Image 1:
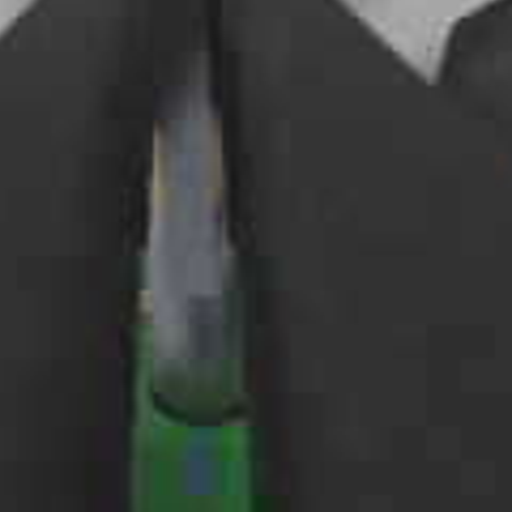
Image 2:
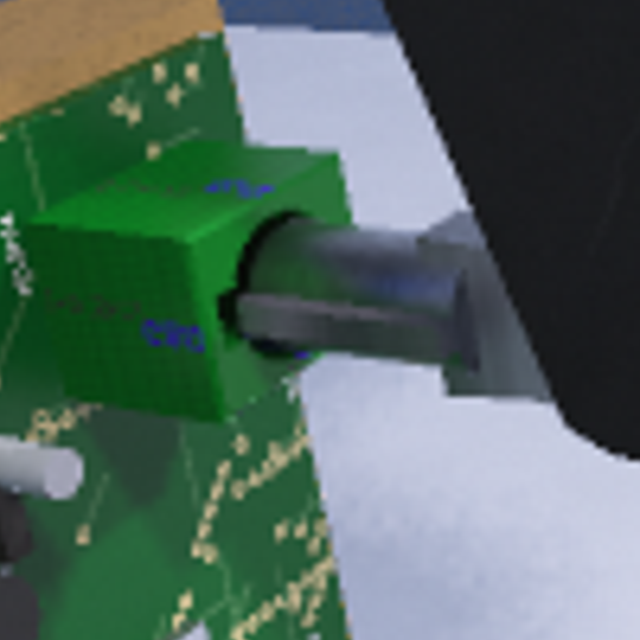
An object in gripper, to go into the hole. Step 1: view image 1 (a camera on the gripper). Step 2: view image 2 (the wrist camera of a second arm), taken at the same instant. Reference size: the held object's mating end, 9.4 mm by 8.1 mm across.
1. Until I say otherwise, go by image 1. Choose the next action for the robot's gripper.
It's lined up and straight, so guide it straight in.
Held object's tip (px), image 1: (202, 385)
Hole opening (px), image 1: (206, 386)
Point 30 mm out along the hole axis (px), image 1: (192, 67)
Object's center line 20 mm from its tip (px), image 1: (193, 179)
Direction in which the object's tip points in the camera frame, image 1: [0.04, 0.94, 0.34]
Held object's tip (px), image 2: (291, 282)
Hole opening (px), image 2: (286, 284)
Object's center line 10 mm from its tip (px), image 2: (415, 298)
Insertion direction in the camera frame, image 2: [-0.86, -0.05, 0.51]
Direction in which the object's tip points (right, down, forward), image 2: [-0.86, -0.05, 0.51]
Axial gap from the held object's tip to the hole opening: 0.2 mm
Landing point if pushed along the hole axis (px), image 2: (289, 282)
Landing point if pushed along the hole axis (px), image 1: (203, 386)
